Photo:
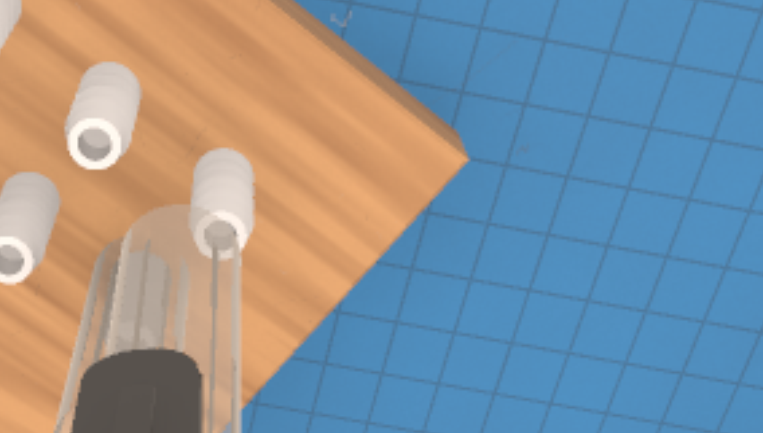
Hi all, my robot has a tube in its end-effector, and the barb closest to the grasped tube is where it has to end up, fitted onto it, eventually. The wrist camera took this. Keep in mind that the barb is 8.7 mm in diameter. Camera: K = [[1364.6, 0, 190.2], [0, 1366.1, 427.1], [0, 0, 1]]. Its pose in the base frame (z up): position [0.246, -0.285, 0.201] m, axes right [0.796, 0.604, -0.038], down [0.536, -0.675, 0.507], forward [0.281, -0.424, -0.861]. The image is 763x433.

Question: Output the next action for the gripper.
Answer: Tilt the tube's rear end 6.5 degrees toward the camera, pivoting on its leading end. Shift the tube 4.7 mm right and 2.3 mm away from the camera. Then push it straight on.

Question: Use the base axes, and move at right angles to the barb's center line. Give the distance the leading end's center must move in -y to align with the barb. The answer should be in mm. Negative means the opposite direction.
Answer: -0.7

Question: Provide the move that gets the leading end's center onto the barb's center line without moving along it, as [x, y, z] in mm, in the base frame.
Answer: [5.2, 0.7, 0.0]

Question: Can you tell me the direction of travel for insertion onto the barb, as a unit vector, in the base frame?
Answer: [0.00, 0.00, -1.00]

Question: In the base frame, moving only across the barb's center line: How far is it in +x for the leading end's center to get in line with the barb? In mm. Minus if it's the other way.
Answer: 5.2
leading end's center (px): (181, 257)
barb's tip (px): (220, 235)
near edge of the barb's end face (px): (222, 211)
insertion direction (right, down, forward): [0.04, -0.51, 0.86]
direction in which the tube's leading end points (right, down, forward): [0.03, -0.60, 0.80]
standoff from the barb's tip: 13.1 mm
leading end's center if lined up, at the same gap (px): (218, 277)
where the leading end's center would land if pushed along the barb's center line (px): (185, 216)
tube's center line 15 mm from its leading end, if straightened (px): (175, 310)
